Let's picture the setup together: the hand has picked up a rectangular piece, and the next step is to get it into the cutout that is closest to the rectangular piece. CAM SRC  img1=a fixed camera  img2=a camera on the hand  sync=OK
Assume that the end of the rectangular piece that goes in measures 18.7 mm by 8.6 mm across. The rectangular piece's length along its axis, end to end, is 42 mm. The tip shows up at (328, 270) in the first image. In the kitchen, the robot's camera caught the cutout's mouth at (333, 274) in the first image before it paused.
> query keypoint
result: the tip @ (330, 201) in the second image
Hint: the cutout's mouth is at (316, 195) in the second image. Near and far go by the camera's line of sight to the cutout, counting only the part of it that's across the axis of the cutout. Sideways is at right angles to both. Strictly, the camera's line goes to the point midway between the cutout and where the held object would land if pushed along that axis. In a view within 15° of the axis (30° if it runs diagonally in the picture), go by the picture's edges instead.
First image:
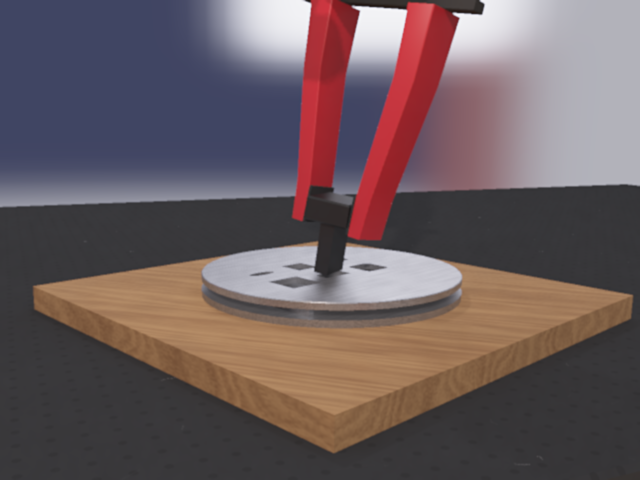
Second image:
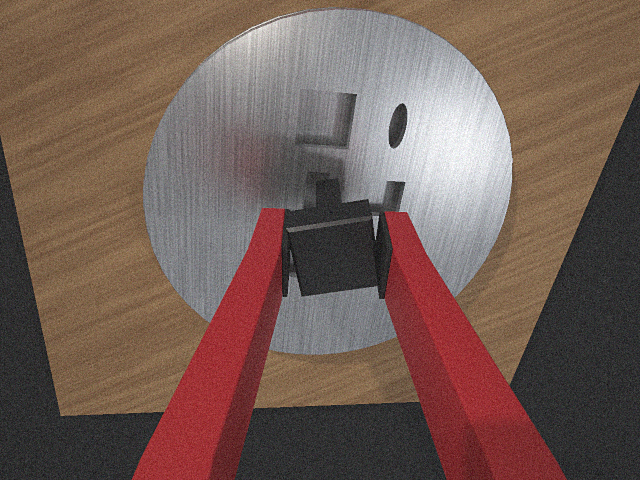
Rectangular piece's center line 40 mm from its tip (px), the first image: (338, 201)
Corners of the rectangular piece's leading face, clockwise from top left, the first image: (313, 271), (329, 265), (342, 269), (327, 275)
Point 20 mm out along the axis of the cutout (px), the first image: (334, 239)
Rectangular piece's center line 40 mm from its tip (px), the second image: (334, 256)
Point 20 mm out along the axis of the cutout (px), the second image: (324, 217)
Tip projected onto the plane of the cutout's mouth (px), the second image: (330, 200)
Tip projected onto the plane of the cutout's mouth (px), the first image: (328, 272)

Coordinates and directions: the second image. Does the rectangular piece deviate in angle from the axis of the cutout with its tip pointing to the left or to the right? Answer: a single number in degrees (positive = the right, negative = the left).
8

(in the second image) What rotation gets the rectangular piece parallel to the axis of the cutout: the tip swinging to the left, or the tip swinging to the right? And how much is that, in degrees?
Left, 8 deg

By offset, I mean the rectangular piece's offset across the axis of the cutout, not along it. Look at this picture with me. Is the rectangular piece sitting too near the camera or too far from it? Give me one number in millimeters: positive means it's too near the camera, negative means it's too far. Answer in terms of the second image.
-4 mm

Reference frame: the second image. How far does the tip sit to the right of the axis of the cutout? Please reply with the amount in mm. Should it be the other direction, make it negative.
4

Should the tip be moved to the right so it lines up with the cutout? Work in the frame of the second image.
No

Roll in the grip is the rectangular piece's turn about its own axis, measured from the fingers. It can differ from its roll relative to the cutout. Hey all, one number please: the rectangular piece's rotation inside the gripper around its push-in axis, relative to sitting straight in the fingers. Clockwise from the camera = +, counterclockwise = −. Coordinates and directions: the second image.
-12°

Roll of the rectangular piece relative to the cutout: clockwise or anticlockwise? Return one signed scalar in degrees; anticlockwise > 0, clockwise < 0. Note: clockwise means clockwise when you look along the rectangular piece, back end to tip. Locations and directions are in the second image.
16

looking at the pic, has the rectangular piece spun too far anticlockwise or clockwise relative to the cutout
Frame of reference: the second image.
anticlockwise

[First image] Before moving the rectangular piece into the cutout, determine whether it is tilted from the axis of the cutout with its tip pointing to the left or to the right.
Left

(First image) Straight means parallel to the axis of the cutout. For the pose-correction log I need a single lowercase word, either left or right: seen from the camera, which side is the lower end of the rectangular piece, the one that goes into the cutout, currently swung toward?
left
